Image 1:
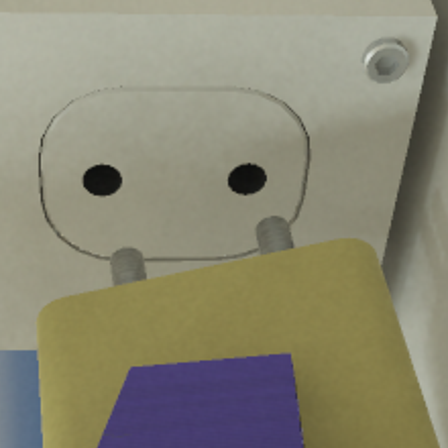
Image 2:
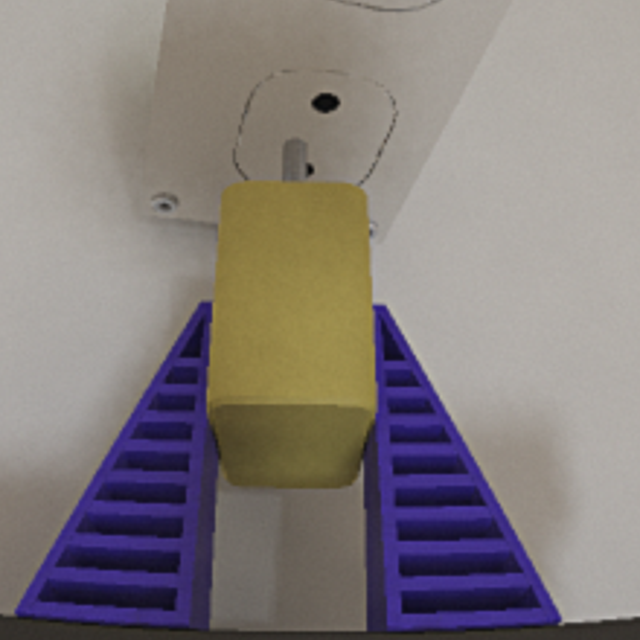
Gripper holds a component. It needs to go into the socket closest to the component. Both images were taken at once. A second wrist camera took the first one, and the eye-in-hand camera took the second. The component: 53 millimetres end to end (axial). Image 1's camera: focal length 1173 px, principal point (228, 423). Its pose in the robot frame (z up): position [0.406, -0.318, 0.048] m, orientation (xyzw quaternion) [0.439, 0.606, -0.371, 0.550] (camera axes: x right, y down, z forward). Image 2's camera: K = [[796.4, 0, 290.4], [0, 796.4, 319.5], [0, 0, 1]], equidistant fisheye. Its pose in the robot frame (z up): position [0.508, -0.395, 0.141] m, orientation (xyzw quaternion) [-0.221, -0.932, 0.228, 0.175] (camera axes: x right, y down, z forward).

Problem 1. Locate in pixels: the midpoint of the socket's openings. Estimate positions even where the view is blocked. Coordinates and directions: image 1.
(175, 180)
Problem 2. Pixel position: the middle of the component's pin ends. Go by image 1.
(198, 242)
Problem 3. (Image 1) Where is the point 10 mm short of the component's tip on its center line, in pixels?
(209, 296)
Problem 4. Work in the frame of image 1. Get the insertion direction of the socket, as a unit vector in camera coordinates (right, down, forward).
[-0.10, -0.76, 0.64]
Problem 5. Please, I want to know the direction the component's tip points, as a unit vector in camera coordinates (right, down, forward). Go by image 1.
[-0.14, -0.77, 0.62]
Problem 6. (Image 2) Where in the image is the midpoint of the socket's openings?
(313, 137)
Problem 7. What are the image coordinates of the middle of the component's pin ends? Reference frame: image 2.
(294, 178)
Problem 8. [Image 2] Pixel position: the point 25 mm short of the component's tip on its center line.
(293, 293)
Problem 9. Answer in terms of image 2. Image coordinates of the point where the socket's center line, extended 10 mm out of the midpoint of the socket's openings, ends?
(314, 177)
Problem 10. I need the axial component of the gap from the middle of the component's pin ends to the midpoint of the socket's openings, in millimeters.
8.7 mm
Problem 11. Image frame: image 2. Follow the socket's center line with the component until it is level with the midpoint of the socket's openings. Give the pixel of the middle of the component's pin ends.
(294, 144)
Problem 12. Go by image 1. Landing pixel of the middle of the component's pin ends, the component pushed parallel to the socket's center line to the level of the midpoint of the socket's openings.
(193, 198)
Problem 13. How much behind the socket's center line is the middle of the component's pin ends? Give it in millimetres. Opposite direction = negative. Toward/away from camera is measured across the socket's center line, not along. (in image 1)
3.5
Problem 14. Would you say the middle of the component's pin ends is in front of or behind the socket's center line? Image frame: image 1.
behind
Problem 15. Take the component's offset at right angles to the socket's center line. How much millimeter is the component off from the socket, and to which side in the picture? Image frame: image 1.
2.0 mm to the right
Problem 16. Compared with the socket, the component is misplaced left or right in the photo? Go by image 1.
Right
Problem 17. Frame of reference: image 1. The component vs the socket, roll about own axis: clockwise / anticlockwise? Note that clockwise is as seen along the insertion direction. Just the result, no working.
anticlockwise
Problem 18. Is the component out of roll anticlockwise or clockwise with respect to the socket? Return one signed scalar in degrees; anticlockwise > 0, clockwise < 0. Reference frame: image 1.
13
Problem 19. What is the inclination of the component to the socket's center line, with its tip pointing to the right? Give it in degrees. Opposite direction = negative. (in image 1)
-2
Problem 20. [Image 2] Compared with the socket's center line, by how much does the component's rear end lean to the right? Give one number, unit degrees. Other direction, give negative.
-1
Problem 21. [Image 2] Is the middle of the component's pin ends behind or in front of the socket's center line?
behind
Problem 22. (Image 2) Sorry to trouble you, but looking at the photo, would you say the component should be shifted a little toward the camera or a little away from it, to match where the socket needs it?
toward
